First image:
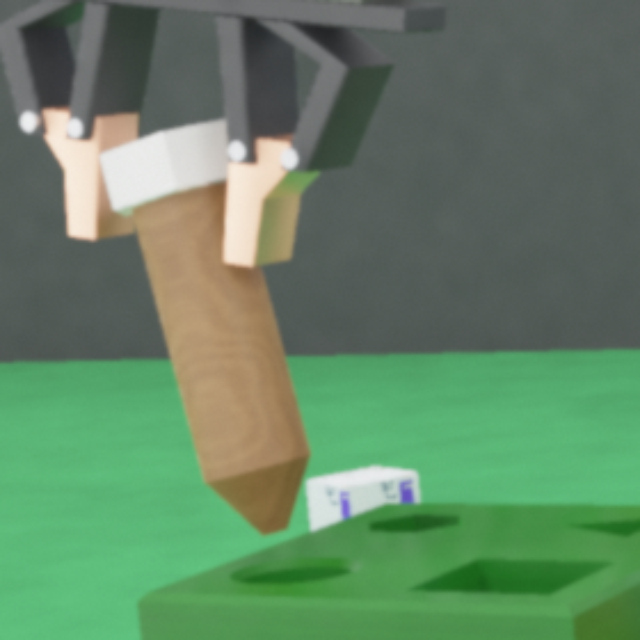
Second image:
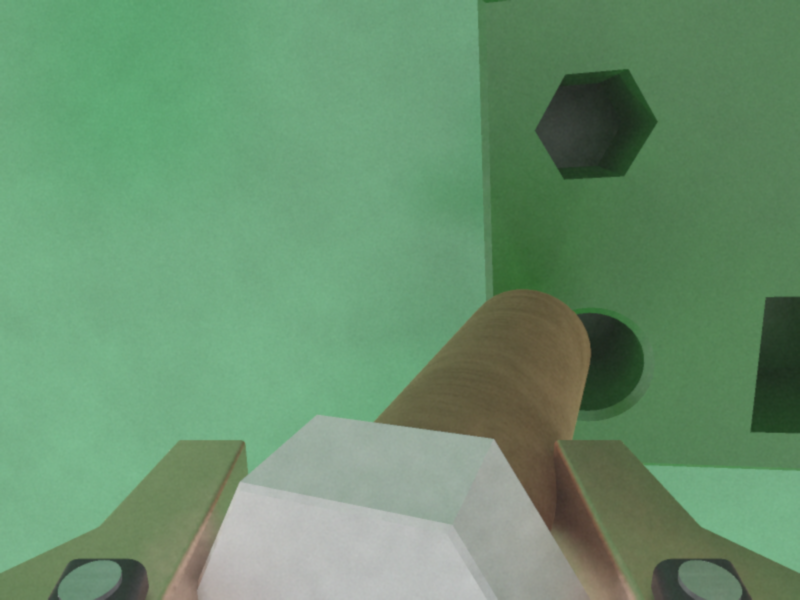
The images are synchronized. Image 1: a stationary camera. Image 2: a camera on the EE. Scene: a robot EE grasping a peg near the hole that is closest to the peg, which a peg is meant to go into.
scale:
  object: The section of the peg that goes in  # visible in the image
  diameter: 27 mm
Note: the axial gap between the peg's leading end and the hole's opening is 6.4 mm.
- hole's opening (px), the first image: (295, 570)
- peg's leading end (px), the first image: (275, 532)
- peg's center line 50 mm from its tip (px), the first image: (221, 334)
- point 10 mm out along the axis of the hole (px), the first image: (291, 528)
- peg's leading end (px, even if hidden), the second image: (537, 326)
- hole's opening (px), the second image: (589, 366)
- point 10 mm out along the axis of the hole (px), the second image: (594, 382)
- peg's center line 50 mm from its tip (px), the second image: (488, 419)
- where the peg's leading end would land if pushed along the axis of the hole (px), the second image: (536, 318)
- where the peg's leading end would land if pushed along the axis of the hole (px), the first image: (277, 558)
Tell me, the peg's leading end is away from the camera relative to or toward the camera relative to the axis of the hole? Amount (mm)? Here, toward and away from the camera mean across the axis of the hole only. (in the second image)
toward, 15.8 mm
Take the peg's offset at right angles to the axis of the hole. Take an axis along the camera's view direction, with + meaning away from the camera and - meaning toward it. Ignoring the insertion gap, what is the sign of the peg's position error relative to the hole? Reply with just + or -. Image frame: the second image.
-
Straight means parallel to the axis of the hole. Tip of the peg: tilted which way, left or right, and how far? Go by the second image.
11° to the right
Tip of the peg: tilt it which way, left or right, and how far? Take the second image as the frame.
11° to the left
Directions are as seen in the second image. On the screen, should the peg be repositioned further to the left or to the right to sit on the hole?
It should be repositioned further to the right.
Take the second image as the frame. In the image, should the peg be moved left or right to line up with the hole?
Right
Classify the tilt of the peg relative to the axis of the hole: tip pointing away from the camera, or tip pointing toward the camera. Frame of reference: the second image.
away
